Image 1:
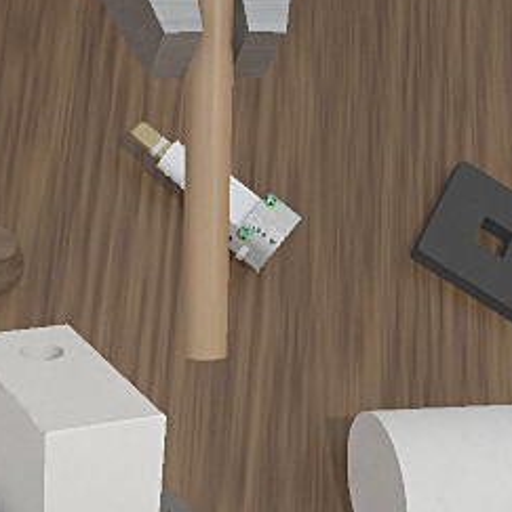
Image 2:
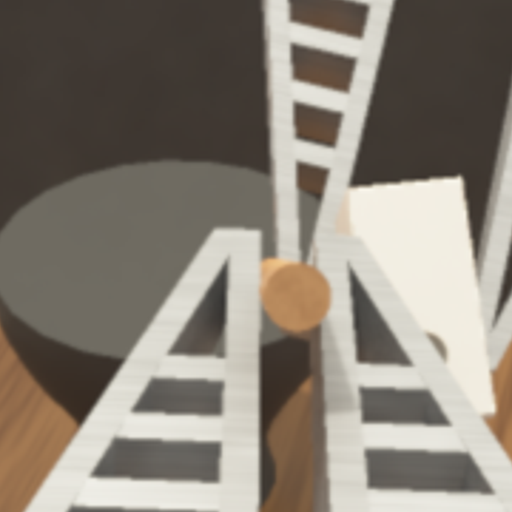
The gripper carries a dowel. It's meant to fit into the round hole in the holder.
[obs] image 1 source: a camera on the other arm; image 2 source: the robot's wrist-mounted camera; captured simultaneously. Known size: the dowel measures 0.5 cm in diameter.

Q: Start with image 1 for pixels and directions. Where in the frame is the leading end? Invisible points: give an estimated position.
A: (204, 355)
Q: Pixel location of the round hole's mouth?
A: (41, 351)
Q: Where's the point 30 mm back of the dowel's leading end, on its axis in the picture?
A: (208, 78)
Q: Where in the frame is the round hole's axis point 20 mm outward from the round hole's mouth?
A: (44, 180)
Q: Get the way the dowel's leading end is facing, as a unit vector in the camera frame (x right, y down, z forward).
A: [0.01, 0.96, 0.27]
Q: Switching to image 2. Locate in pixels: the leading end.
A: (274, 280)
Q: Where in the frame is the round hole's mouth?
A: (424, 355)
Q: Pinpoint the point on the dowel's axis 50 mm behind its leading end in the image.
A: (292, 293)
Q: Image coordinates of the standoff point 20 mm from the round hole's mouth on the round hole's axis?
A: (452, 325)
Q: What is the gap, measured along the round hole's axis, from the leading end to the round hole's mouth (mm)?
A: 1.4 mm
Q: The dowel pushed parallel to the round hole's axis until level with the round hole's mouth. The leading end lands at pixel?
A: (273, 283)
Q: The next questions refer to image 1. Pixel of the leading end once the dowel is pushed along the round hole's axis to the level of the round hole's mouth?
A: (203, 367)
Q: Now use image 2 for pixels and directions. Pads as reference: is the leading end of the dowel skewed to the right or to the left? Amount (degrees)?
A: 0°
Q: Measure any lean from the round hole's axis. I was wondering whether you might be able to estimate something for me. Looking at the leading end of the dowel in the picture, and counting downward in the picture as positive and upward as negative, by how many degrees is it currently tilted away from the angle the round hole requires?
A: -12°
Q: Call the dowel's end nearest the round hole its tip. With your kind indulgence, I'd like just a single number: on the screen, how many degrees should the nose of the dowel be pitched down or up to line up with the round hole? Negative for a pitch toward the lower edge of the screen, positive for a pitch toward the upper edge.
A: -12°
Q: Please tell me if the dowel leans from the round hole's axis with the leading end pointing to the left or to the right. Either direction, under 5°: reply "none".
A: none
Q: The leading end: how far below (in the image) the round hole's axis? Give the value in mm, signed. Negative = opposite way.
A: -7.9
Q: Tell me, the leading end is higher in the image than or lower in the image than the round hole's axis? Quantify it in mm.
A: higher, 7.9 mm
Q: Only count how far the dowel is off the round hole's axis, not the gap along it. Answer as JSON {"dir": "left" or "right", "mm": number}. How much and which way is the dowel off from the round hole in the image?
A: {"dir": "left", "mm": 17.0}
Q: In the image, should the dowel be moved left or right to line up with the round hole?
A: Right
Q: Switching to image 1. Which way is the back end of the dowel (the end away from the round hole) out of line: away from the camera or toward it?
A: Away from the camera
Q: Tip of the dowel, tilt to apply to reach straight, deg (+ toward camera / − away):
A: -12°
